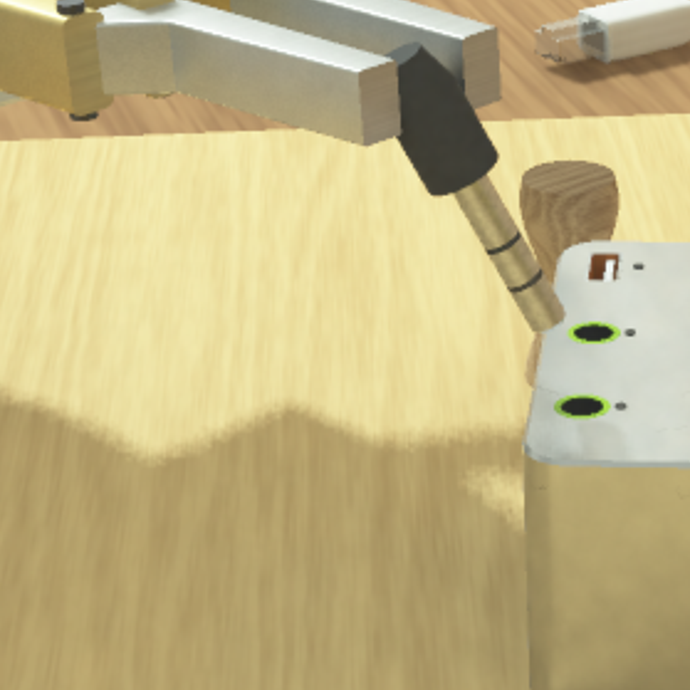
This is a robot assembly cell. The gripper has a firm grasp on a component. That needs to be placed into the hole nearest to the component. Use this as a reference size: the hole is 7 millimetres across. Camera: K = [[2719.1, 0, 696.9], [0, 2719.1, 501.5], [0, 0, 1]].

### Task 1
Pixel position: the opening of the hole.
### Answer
(582,406)
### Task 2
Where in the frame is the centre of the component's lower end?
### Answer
(551,325)
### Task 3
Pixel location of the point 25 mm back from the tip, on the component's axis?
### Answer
(478,199)
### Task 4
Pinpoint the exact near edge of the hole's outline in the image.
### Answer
(582,416)
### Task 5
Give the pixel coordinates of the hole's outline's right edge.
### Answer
(603,406)
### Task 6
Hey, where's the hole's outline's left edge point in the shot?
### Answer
(560,407)
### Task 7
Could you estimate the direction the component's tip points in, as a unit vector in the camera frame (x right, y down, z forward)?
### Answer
[0.43, 0.76, 0.48]
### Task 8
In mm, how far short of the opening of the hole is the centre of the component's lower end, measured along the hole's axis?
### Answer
12.2 mm
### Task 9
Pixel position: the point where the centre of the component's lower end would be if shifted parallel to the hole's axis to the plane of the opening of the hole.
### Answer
(553,393)
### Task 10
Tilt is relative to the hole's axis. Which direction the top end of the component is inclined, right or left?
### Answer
It is inclined to the left.
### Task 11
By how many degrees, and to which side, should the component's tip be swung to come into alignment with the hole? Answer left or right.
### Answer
26 degrees, left
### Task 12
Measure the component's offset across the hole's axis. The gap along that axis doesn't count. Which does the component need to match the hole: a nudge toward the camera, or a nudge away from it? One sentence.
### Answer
It needs a nudge toward the camera.
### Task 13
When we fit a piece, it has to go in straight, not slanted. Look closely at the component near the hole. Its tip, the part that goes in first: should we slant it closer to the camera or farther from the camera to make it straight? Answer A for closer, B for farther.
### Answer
A
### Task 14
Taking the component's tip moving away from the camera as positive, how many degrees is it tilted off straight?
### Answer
2°
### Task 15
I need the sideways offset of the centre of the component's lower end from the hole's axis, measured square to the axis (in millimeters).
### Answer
7.0
